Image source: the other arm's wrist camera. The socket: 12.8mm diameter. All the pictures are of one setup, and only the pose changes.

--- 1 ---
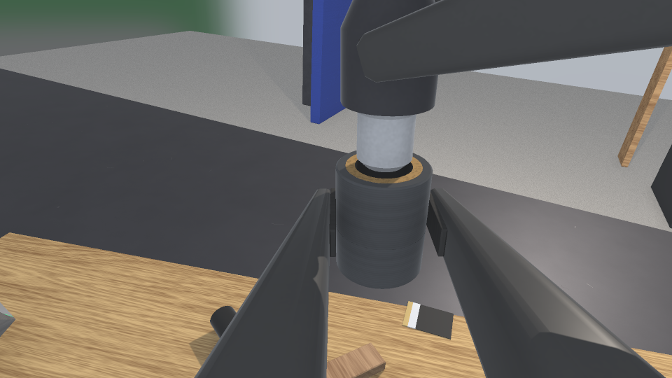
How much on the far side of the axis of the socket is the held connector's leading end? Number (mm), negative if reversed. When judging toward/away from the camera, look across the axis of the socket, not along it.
0

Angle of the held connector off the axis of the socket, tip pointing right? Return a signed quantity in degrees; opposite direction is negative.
0
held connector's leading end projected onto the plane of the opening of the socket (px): (383, 165)

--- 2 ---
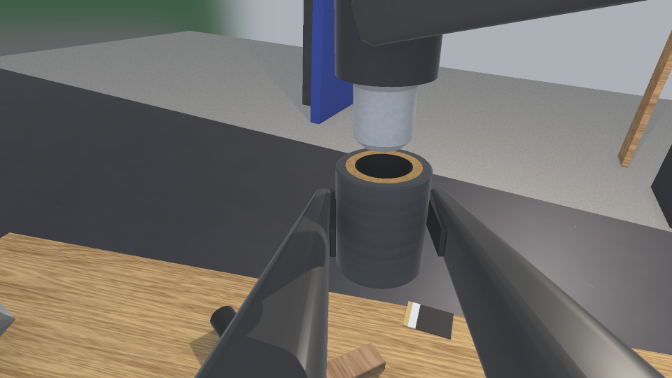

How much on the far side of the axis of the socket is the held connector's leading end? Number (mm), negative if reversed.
-4

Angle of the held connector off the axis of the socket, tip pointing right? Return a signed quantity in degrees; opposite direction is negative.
0
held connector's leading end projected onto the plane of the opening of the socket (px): (380, 174)

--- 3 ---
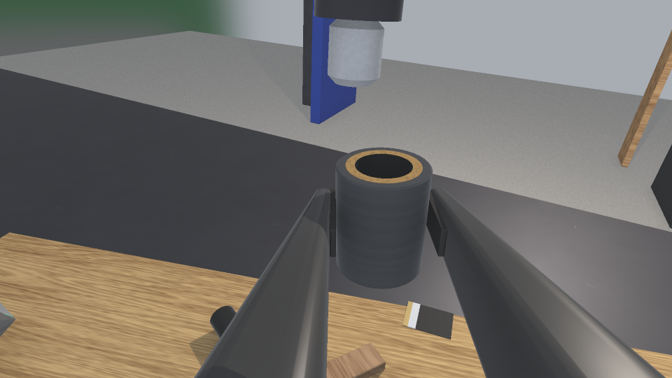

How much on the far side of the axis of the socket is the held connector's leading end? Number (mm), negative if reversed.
13

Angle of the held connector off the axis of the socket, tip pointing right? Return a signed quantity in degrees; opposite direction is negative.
-3
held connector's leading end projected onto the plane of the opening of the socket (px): (352, 142)

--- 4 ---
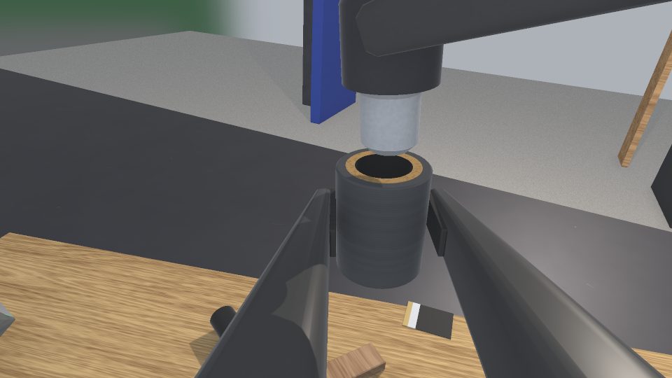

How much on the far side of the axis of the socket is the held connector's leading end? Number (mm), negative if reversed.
-1

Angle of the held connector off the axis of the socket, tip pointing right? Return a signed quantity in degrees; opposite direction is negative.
2
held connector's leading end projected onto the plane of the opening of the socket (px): (387, 168)

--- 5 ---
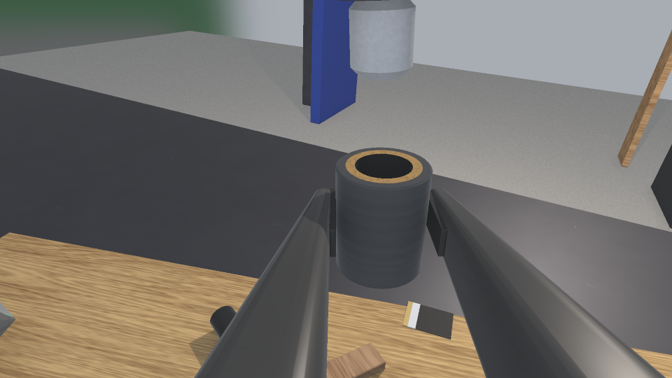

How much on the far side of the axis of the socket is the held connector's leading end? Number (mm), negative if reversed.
-1

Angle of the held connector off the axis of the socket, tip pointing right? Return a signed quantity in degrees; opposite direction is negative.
2
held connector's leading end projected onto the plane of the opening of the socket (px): (376, 166)

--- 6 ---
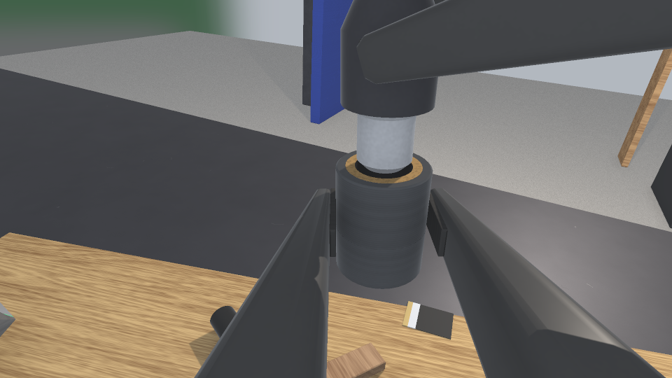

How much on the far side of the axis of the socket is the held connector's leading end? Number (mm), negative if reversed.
0

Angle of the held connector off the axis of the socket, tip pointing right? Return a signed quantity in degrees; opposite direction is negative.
0
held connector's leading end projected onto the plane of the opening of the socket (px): (383, 165)
